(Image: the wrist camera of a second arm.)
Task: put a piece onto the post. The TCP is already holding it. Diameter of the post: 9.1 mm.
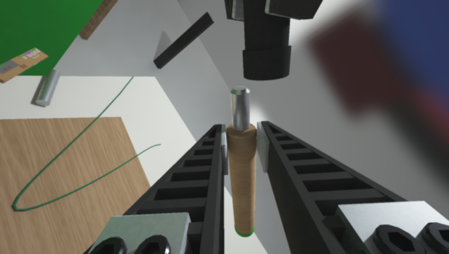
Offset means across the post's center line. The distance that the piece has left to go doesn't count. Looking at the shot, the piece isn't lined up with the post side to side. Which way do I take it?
Left
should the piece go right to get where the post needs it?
no
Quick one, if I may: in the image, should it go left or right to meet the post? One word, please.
left
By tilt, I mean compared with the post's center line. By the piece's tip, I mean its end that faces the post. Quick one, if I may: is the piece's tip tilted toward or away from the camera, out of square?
Toward
